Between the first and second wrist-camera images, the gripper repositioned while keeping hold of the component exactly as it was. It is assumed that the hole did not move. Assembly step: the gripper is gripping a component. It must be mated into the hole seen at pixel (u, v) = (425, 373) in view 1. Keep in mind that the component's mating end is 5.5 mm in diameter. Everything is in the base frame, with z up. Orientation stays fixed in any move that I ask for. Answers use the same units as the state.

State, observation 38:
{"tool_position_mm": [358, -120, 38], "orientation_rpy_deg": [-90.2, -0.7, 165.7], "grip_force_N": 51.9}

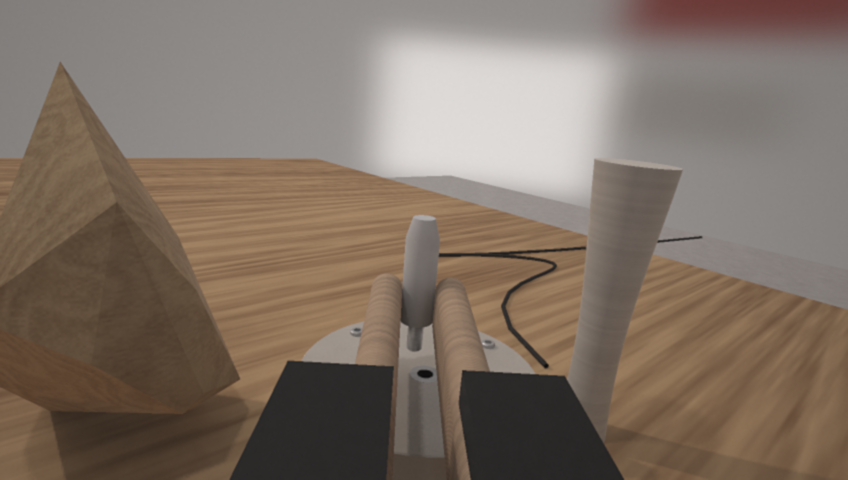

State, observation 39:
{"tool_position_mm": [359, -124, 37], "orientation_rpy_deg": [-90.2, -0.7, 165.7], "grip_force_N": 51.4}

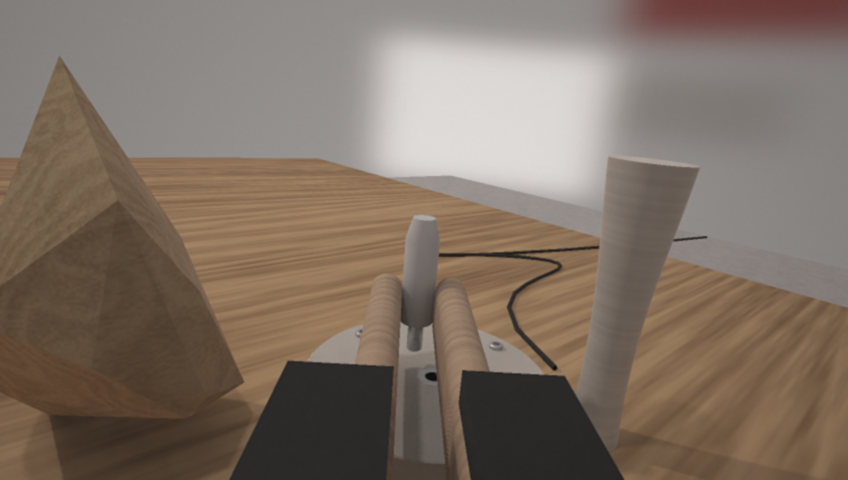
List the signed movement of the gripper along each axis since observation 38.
[1, -4, -1]
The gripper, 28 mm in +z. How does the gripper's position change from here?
[0, 0, 28]
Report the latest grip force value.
51.4 N
